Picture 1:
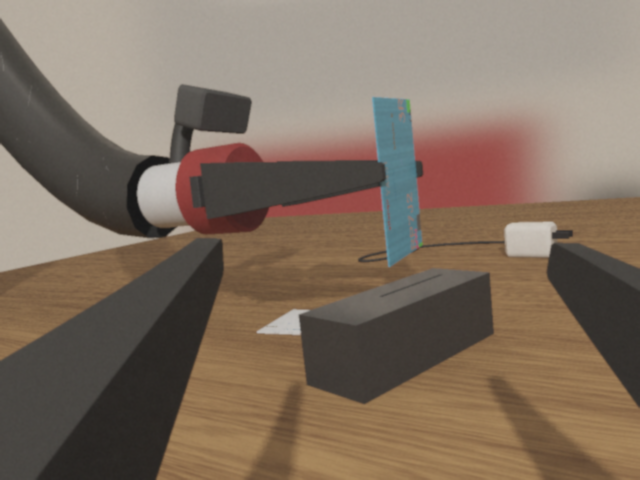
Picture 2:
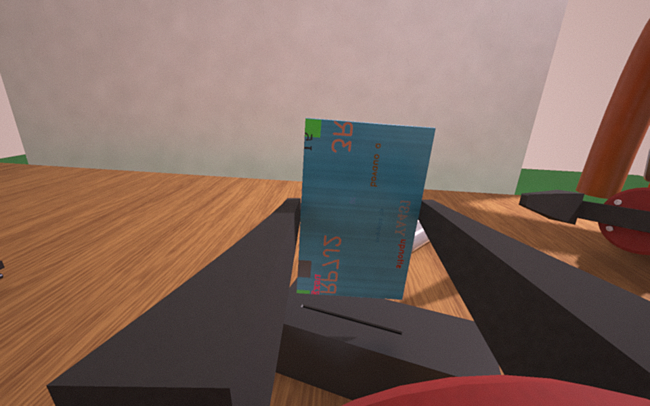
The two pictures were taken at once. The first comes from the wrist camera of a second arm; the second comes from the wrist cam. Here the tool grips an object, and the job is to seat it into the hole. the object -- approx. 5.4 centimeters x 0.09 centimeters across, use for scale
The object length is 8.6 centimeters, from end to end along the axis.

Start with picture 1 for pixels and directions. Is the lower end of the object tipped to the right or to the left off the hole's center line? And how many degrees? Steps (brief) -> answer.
Lower end at x=406, y=255
50 mm back along its center line: x=398, y=165
If it were straight, that would be at x=398, y=165
The difference has a component of 0.1 px to the left
At about 1.86 px/mm, that's 0.1 / 1.86 = 0.1 mm
Its top leans asin(0.1 / 50) = 0° that way
Final answer: 0 degrees
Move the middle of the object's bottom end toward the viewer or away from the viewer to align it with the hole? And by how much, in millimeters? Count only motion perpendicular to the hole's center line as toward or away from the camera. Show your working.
Picture 1: lower end at x=406, y=255, hole at x=412, y=284
Picture 2: lower end at x=349, y=296, hole at x=349, y=318
Let g be the gap along the axis, d the offset away from picture 1's camera, and s the offset to the right in picture 1
s ≈ -1.9 mm
In picture 1 it looks 16.6 mm out along the axis: 0.97 g + 0.23 d = 16.6
In picture 2 it looks -0.8 mm across the axis (right is positive): -0.88 d - 0.47 s = -0.8
Solving: g = 16.7 mm, d = 1.9 mm
Final answer: toward, 1.9 mm
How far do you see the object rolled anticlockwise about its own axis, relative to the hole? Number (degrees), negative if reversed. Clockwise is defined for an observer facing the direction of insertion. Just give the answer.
+19
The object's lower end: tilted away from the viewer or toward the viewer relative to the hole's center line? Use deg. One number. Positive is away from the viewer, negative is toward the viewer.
+2
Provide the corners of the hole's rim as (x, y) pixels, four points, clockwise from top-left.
x=381, y=295, x=439, y=274, x=441, y=275, x=383, y=296
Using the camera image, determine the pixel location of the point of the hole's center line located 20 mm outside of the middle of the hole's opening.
x=409, y=249
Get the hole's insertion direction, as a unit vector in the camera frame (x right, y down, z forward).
[0.11, 0.99, 0.13]
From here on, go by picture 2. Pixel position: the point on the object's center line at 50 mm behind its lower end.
x=360, y=204
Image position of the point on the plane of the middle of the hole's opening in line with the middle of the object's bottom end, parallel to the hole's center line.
x=347, y=322
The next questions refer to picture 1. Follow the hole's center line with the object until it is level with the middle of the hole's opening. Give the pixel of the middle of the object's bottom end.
x=409, y=284
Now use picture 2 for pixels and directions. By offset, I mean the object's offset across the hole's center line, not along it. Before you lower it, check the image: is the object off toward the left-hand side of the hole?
Yes
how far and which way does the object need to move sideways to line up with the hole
0.8 mm right
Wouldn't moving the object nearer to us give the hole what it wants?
No
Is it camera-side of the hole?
Yes.
